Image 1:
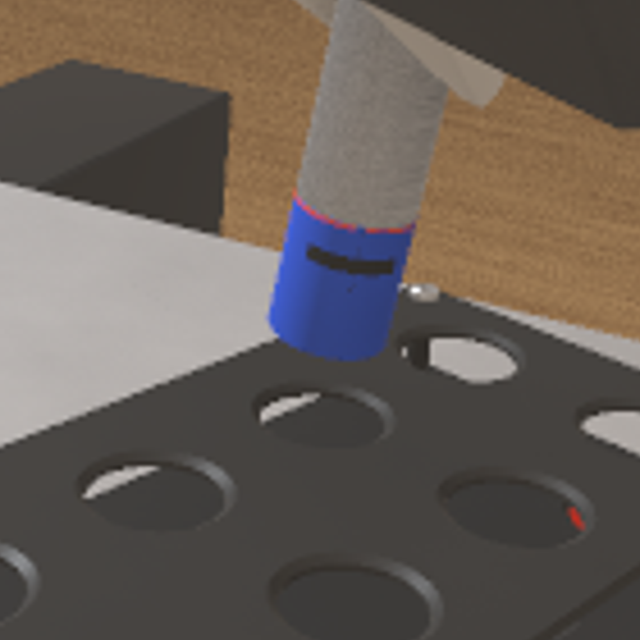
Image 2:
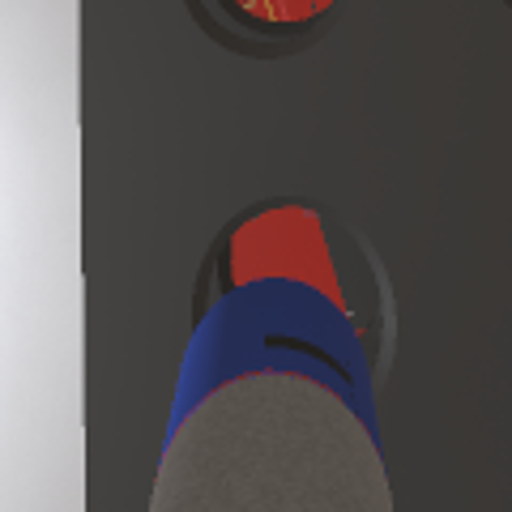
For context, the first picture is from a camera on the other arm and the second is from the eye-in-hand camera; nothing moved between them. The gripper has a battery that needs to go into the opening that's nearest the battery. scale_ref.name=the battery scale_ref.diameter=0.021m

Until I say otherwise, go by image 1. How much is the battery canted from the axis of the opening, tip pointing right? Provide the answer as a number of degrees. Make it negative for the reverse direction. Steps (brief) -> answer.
Tip at (326, 331)
50 mm back along its center line: (389, 63)
If it were straight, that would be at (353, 53)
The difference has a component of 36.6 px right
At about 6.08 px/mm, that's 36.6 / 6.08 = 6.0 mm
Its back end leans asin(6.0 / 50) = 7° that way, so its tip points left
=> -7
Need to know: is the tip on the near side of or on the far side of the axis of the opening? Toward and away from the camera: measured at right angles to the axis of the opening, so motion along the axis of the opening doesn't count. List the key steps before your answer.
Image 1: tip at (326, 331), opening at (322, 413)
Image 2: tip at (274, 394), opening at (292, 317)
Let g be the gap along the axis, d the offset away from image 1's camera, and s the offset to the right in image 1
s ≈ -0.7 mm
In image 1 it looks 14.1 mm out along the axis: 0.89 g + 0.45 d = 14.1
In image 2 it looks 0.3 mm across the axis (right is positive): -0.88 d + 0.48 s = 0.3
Solving: g = 16.2 mm, d = -0.7 mm
=> Near side
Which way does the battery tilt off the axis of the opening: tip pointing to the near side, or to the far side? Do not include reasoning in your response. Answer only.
Far side
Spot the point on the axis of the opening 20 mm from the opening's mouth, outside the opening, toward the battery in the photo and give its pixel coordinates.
(333, 309)
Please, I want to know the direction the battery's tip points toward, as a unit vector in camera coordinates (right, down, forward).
[-0.20, 0.92, 0.33]
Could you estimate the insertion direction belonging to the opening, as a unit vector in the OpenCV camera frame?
[-0.08, 0.96, 0.28]
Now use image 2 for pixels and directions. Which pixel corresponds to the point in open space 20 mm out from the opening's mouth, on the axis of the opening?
(270, 401)
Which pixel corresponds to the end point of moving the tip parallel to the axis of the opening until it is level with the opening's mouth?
(292, 327)
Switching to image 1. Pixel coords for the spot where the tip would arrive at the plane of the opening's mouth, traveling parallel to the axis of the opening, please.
(318, 415)
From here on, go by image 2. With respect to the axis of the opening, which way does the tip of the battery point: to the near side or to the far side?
Far side
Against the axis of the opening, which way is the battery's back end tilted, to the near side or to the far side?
Near side
